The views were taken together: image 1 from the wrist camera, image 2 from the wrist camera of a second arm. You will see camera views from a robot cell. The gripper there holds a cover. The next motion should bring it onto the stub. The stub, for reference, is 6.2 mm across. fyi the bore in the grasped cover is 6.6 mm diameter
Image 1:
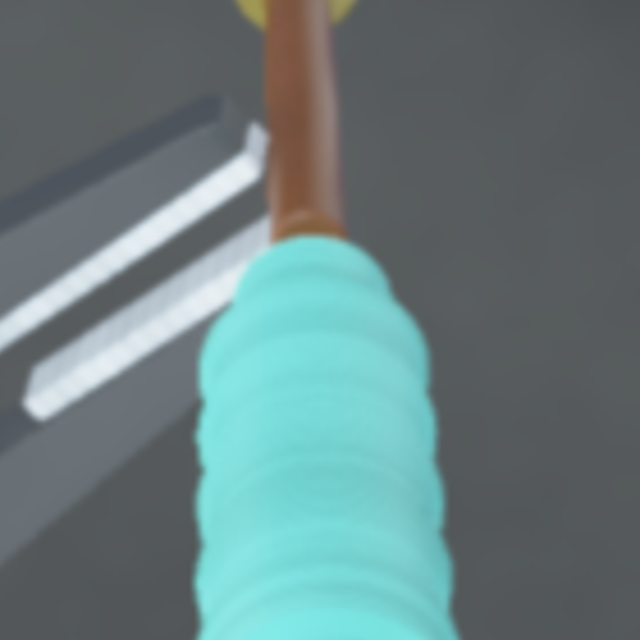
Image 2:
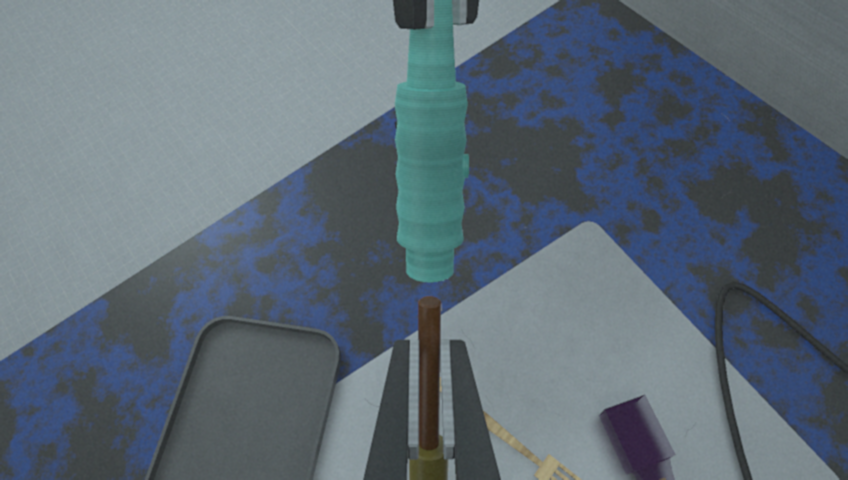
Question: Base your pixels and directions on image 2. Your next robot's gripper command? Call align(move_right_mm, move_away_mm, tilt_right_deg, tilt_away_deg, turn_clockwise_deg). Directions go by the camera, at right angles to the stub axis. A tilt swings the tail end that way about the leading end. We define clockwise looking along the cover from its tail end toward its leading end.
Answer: align(0.0, 0.0, 0, 0, 0)
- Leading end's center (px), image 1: [311, 304]
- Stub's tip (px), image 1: [308, 247]
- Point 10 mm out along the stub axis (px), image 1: [311, 313]
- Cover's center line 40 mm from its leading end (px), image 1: [326, 627]
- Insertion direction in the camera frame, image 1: [-0.01, -0.54, 0.84]
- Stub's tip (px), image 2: [429, 300]
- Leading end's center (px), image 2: [429, 271]
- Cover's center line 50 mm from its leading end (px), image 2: [431, 76]
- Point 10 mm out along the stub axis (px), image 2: [429, 266]
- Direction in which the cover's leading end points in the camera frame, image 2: [0.00, 0.92, 0.40]
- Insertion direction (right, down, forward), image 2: [0.00, 0.92, 0.40]
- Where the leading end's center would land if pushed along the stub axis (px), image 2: [429, 300]
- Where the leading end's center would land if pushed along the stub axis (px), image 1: [308, 247]
